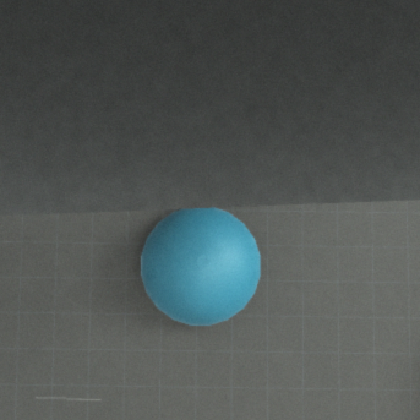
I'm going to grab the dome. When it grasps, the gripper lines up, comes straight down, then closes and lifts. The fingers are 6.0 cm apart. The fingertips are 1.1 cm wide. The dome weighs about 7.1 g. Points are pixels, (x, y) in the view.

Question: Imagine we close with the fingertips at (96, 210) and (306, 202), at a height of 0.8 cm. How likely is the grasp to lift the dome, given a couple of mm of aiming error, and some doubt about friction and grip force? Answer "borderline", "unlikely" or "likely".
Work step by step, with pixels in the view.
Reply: Way in: clear.
The fingers overlap it by 0.6 cm from their tips.
They meet a corner or a slope.
That's too steep for friction to hold.
Answer: unlikely
